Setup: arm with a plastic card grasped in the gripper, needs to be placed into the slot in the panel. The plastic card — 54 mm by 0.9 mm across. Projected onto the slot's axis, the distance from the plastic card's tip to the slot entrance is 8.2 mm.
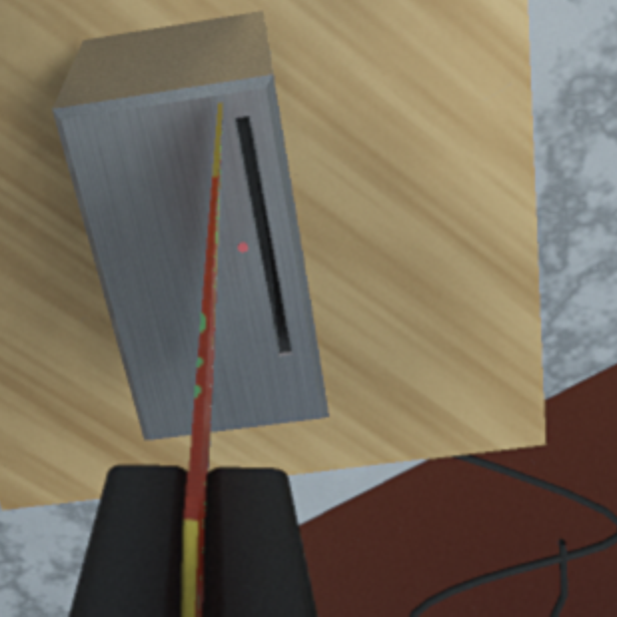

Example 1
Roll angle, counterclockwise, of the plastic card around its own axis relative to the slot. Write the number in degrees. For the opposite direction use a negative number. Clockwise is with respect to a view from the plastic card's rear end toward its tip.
-12

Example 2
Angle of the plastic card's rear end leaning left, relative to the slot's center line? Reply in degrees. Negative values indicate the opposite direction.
+1

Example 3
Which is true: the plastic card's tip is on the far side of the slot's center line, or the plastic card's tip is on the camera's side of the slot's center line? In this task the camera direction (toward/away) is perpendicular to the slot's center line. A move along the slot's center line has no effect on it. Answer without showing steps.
Camera's side

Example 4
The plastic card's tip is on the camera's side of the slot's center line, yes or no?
Yes

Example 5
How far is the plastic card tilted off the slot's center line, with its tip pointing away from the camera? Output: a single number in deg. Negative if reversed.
+7

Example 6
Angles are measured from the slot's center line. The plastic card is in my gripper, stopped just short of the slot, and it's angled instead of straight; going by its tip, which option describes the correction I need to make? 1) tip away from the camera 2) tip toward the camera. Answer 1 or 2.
2
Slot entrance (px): (265, 243)
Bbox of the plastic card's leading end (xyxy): [209, 110, 222, 364]
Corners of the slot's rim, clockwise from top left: (235, 119), (249, 117), (291, 353), (279, 354)
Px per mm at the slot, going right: 5.1
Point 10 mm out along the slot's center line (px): (268, 277)
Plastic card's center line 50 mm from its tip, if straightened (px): (212, 494)
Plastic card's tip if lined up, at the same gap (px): (267, 270)
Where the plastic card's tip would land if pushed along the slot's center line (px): (216, 216)
